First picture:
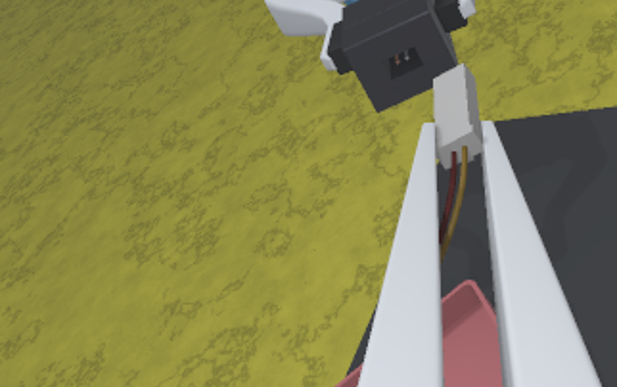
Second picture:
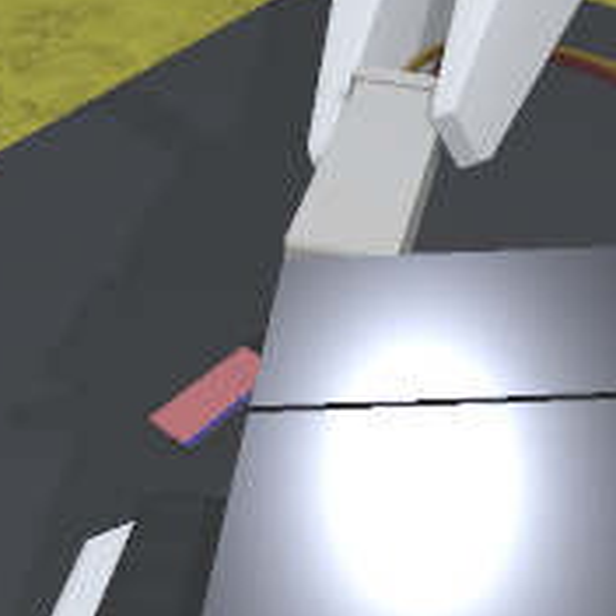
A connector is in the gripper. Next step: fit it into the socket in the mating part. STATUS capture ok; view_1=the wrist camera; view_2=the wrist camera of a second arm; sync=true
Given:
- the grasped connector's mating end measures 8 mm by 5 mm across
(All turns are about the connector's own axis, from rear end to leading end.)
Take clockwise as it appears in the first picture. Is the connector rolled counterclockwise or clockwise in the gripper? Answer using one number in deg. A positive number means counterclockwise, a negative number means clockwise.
31

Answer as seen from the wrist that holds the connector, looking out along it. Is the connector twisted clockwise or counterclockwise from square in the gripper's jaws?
counterclockwise
